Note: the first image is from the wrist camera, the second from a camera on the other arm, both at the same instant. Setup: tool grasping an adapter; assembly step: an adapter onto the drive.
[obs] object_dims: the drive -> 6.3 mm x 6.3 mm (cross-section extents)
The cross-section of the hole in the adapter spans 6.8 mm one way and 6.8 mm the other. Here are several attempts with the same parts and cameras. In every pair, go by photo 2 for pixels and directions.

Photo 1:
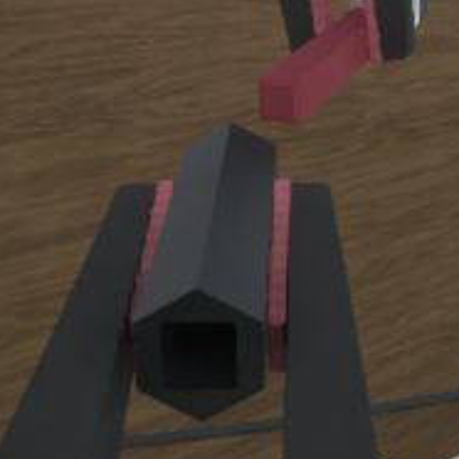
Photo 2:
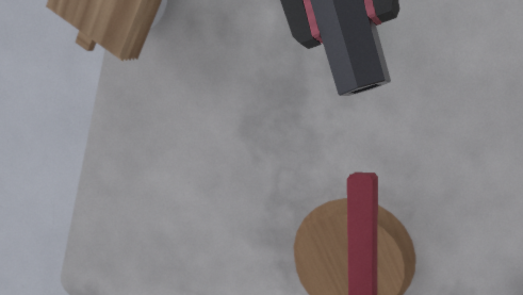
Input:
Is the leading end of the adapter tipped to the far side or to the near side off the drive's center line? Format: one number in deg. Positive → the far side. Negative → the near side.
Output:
-5.0

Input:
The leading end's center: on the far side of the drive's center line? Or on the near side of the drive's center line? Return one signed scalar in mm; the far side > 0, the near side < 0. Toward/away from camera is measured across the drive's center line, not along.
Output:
+4

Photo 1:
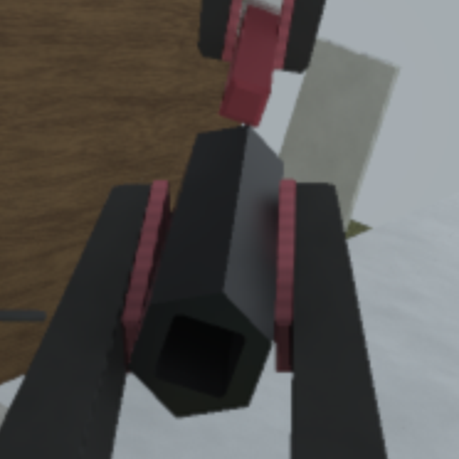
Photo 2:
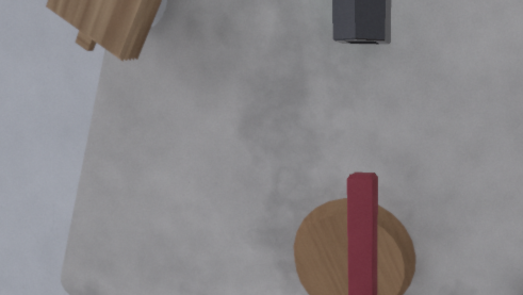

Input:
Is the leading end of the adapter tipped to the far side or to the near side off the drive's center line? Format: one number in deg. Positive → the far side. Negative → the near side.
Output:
+0.2

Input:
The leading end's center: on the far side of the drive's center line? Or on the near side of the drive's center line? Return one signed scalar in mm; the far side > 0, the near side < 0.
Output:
0
